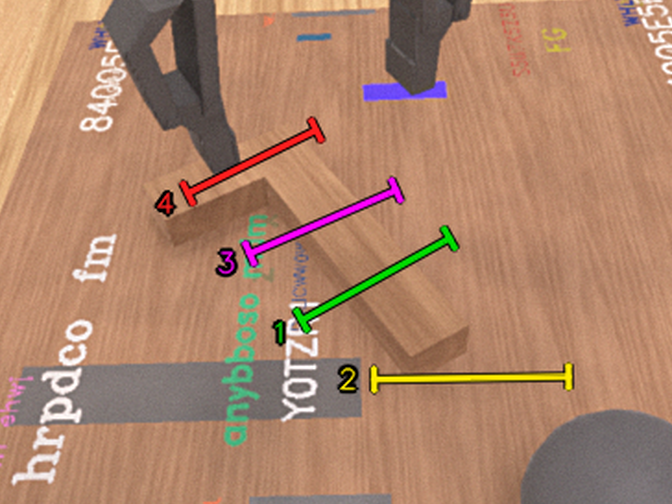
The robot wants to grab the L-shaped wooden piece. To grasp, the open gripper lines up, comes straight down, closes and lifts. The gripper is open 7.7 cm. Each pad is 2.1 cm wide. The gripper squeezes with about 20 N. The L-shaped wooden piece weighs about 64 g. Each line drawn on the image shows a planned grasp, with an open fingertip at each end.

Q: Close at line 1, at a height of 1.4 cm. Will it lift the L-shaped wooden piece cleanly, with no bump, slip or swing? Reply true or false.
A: true
